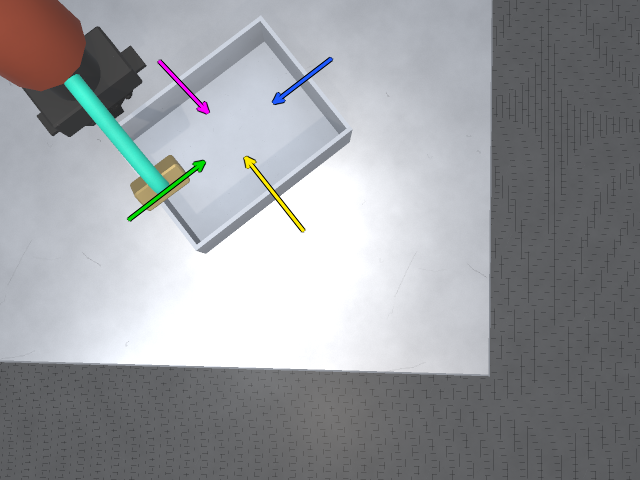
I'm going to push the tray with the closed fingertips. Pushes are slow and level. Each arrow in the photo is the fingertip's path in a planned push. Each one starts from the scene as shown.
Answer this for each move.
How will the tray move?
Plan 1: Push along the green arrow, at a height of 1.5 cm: It slides along with almost no turn.
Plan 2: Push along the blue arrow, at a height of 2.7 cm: It slides along with almost no turn.
